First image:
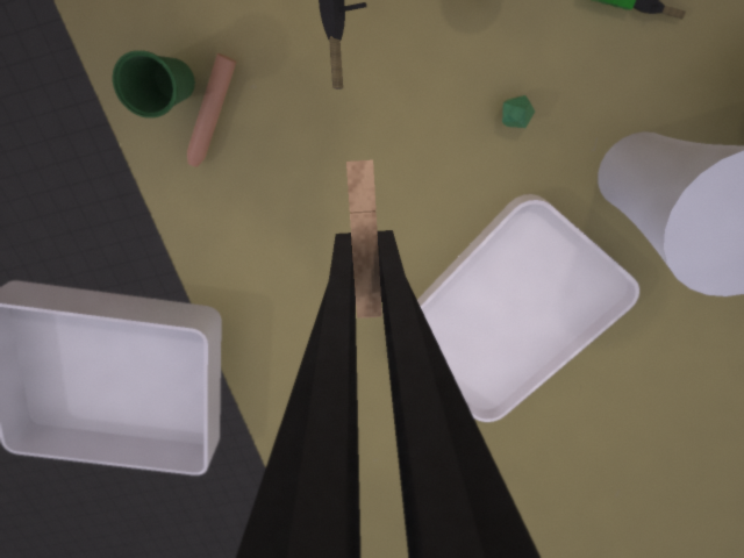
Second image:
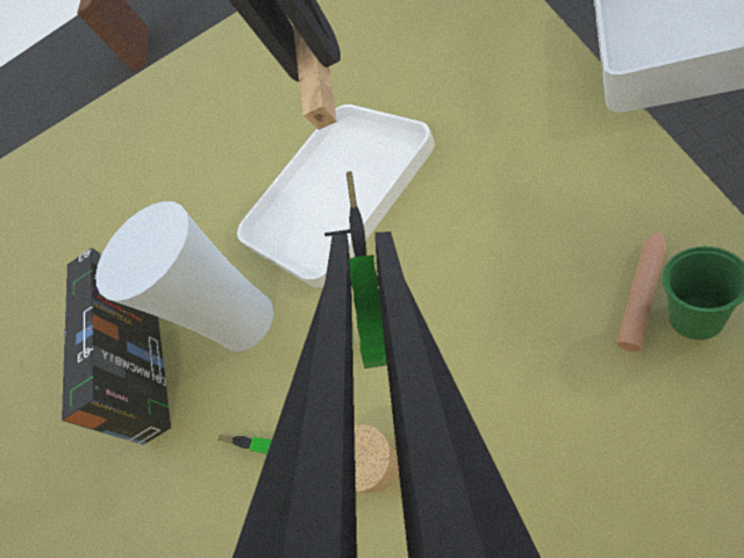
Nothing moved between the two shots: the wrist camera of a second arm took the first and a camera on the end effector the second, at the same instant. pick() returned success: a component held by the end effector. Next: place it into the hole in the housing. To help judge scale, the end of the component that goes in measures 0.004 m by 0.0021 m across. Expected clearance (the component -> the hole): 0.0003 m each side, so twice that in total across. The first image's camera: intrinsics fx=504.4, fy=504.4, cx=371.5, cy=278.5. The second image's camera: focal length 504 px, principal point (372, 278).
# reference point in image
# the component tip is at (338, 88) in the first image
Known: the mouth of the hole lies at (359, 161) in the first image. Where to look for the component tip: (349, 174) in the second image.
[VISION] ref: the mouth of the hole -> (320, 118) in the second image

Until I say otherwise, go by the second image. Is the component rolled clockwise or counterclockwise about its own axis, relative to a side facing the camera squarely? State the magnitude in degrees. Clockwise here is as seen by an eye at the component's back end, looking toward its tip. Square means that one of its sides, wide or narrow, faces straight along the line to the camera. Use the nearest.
Hard to tell from this view: probably between 26.0° clockwise and 6.0° counterclockwise. A closer look or another angle would help.

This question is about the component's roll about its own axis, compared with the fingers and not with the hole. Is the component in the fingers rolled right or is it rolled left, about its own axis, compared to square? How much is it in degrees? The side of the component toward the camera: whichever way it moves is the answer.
Can't tell exactly from this view: somewhere between 10.0° left and 23.0° right. A closer look or another angle would help.

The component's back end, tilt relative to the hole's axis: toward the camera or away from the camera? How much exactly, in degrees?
toward, 0.4°

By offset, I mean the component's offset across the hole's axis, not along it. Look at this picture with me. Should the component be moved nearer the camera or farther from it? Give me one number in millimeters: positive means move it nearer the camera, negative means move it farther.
+3.0 mm

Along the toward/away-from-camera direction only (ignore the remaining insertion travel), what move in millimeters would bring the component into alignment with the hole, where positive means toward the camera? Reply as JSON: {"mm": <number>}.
{"mm": 3.0}

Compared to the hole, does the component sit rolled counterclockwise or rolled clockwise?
clockwise
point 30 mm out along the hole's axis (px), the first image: (352, 41)
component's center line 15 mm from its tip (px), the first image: (333, 29)
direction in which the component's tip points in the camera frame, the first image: [0.06, 0.97, 0.22]
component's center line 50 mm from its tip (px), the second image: (371, 330)
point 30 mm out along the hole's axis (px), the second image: (330, 201)
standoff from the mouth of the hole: 19.7 mm
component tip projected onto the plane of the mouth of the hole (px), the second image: (341, 122)
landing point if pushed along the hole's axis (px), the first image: (343, 162)
